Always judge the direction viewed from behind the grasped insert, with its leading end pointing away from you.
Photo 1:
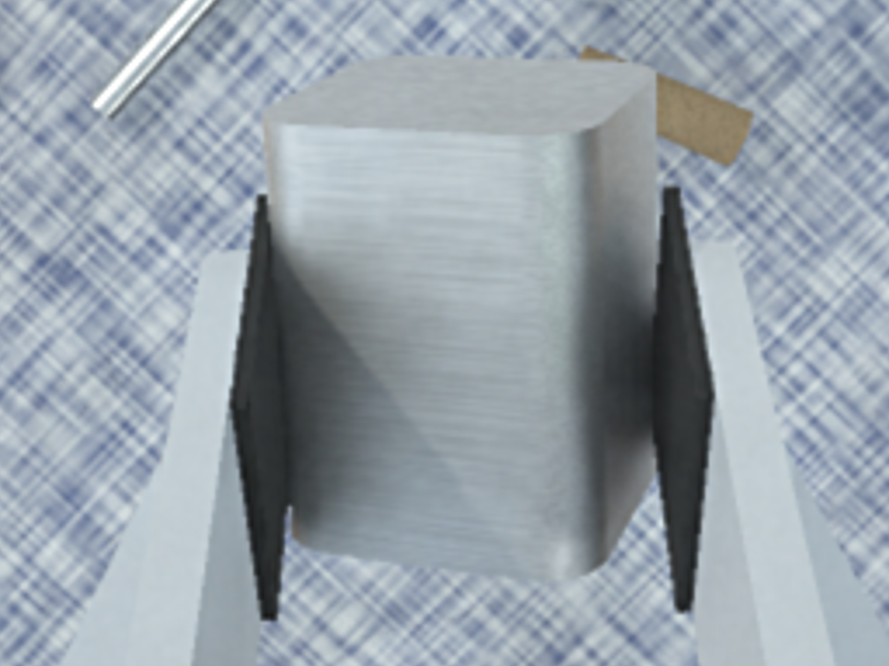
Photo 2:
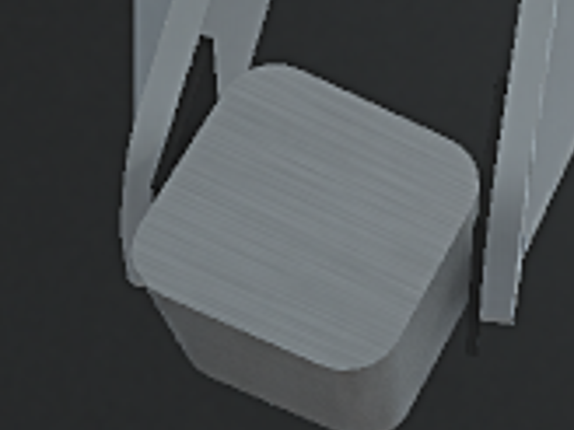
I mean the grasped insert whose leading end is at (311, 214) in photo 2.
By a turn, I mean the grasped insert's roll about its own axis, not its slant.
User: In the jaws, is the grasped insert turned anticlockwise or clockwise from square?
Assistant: Anticlockwise
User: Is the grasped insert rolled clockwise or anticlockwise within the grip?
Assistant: Anticlockwise
